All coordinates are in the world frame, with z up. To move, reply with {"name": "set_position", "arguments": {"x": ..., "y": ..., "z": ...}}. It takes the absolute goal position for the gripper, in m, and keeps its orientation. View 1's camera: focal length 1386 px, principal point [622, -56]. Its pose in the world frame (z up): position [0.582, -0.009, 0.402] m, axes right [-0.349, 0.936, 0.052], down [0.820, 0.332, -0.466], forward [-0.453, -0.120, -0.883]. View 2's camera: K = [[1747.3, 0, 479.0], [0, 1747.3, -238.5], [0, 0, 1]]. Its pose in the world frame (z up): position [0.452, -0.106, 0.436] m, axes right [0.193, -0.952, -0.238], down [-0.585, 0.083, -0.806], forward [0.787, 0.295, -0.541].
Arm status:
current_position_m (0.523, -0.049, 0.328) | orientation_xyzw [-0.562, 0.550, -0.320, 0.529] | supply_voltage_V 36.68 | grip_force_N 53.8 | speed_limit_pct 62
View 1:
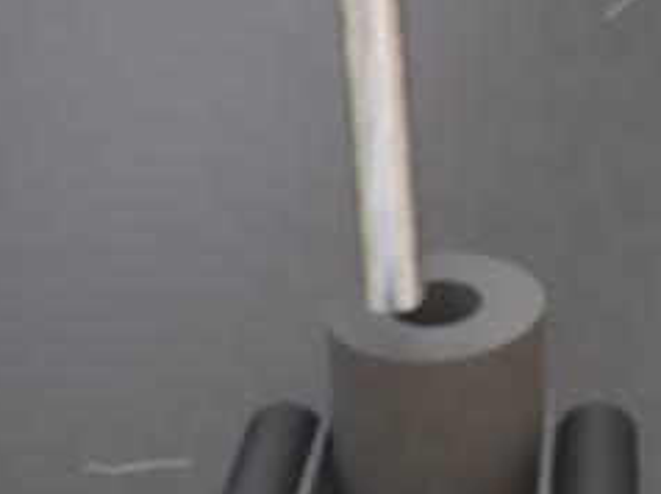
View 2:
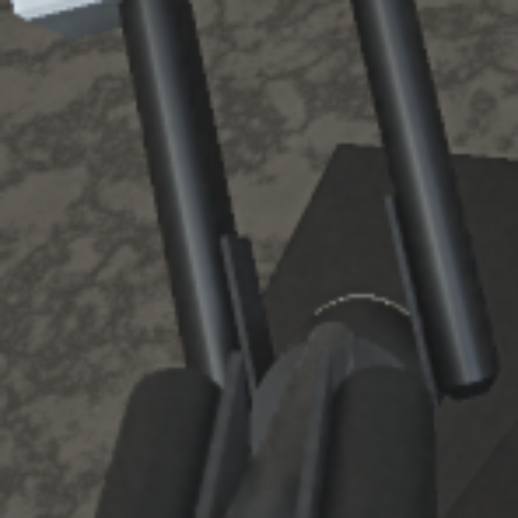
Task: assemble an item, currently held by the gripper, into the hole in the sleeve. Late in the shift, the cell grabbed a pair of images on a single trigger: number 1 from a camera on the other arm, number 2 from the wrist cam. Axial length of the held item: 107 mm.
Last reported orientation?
[-0.562, 0.550, -0.320, 0.529]
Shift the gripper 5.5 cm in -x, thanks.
{"name": "set_position", "arguments": {"x": 0.468, "y": -0.049, "z": 0.328}}
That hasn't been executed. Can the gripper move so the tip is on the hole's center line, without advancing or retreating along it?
{"name": "set_position", "arguments": {"x": 0.516, "y": -0.049, "z": 0.321}}
